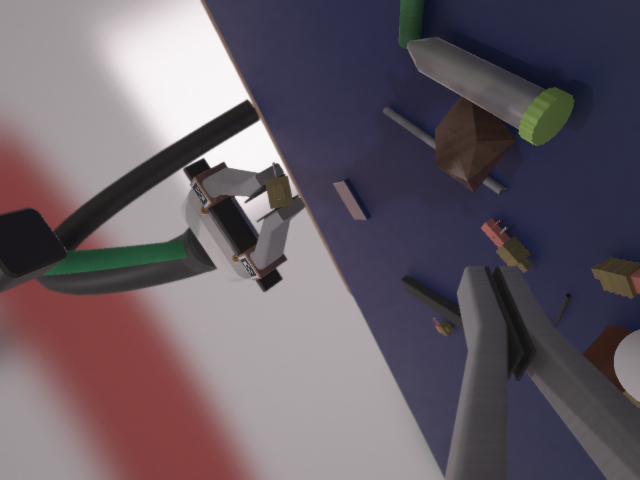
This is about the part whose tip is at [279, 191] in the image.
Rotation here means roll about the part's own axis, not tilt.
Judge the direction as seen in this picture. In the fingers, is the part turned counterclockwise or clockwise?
Clockwise
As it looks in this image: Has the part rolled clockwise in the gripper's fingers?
Yes
